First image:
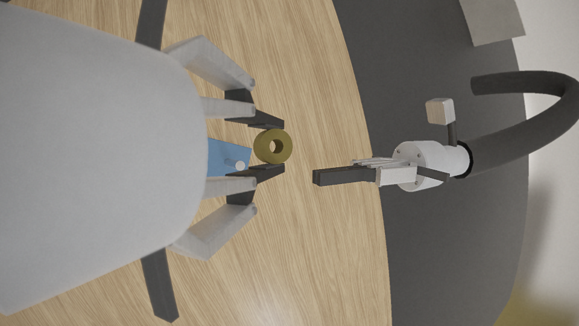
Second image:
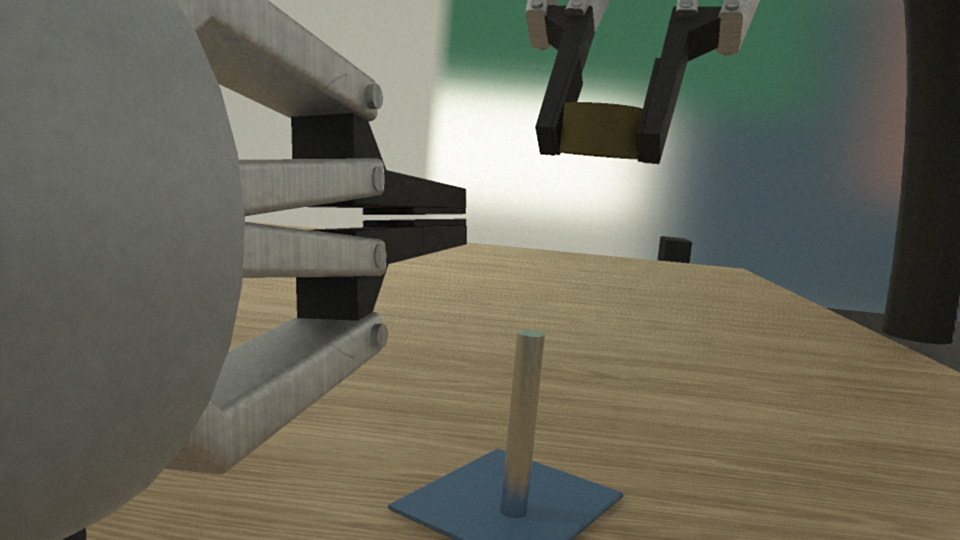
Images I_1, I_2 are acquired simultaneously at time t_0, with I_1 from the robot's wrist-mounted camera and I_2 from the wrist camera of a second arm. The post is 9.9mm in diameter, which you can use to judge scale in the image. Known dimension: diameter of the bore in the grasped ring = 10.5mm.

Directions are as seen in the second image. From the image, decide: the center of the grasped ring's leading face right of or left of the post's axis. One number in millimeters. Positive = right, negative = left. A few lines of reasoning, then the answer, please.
Leading end at [598, 156], post at [531, 333]
Gap along the axis ≈ 63.9 mm
Pushed straight on, it lands at [577, 346]
Its miss has a component of 48.0 px right
Scale that way ≈ 2.9 px/mm
Offset = 48.0 / 2.9 = 16.6 mm
So: +16.6

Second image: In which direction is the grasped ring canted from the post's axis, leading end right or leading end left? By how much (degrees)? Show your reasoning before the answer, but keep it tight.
Leading end at [598, 156]
10 mm back along its center line: [601, 125]
If it were straight, that would be at [601, 125]
The difference has a component of 0.0 px left
At about 3.12 px/mm, that's 0.0 / 3.12 = 0.0 mm
Its back end leans asin(0.0 / 10) = 0° that way
So: 0°

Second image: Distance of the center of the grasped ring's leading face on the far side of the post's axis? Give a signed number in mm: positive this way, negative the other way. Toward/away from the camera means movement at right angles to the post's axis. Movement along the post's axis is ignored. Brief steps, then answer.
The second image: leading end at [598, 156], post at [531, 333]
The first image: leading end at [268, 146], post at [240, 165]
Let g be the gap along the axis, d the offset away from the second image's camera, and s the offset to the right in the second image
s ≈ 16.6 mm
In the second image it looks 59.5 mm out along the axis: 0.97 g + 0.23 d - 0.01 s = 59.5
In the first image it looks 17.0 mm out along the axis: 0.24 g - 0.84 d - 0.49 s = 17.0
Solving: g = 64.3 mm, d = -11.6 mm
So: -11.6

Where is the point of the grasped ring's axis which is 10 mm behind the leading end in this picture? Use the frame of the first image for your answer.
[273, 146]

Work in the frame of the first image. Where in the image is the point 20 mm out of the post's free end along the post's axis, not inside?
[245, 167]

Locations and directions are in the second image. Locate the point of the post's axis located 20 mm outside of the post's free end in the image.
[536, 278]

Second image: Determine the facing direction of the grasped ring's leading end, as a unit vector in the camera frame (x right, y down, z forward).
[-0.09, 0.99, 0.14]

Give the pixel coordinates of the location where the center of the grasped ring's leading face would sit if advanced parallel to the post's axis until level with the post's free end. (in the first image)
[247, 146]
